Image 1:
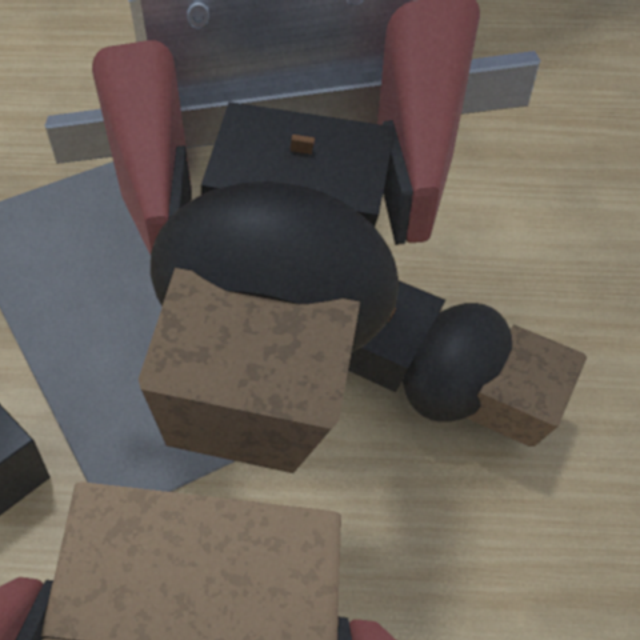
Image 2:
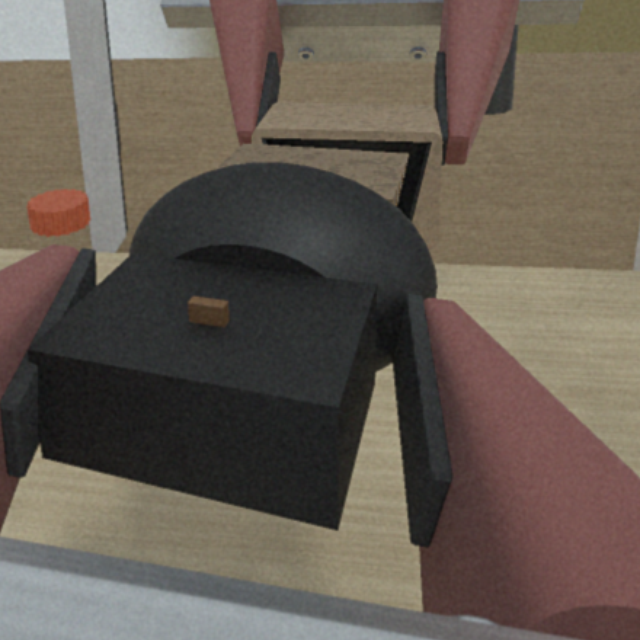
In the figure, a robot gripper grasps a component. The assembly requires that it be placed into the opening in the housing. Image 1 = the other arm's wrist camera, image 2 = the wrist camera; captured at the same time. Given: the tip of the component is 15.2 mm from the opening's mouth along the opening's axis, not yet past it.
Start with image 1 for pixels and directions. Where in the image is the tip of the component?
(231, 436)

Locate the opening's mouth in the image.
(205, 527)

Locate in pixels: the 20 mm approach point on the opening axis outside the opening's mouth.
(218, 423)

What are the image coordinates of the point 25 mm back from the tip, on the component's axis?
(260, 321)

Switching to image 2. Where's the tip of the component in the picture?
(324, 192)

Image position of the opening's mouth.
(344, 188)

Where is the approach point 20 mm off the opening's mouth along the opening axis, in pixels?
(336, 224)

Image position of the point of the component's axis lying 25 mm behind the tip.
(292, 243)

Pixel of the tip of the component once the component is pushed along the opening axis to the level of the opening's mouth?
(331, 167)

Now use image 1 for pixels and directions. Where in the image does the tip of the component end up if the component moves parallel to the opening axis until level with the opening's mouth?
(222, 518)

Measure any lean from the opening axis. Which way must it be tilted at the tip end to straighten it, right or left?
right

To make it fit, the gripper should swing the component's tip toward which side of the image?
Right

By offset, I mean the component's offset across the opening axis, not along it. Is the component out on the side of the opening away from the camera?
No

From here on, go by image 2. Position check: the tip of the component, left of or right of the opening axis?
left

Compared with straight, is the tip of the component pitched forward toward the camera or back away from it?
The tip is pitched forward toward the camera.
